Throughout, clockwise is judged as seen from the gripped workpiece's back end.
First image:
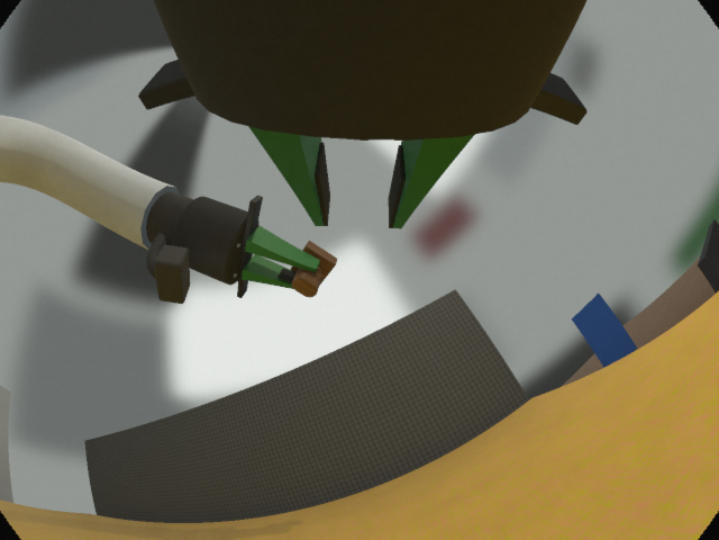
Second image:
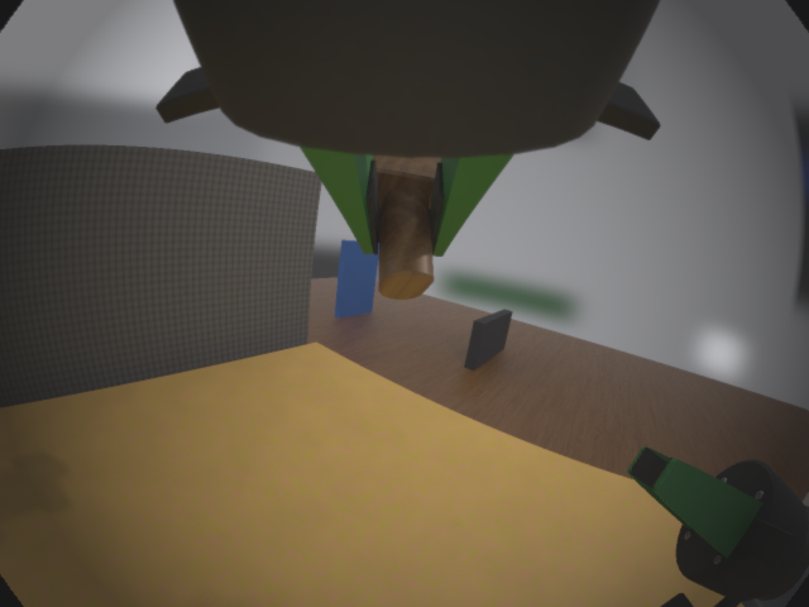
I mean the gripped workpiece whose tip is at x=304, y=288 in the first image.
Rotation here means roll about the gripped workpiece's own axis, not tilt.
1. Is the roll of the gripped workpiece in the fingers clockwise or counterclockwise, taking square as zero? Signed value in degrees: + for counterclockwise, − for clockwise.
+15

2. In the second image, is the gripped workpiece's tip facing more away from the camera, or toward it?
toward

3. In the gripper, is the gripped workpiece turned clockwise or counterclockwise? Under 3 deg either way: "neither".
counterclockwise
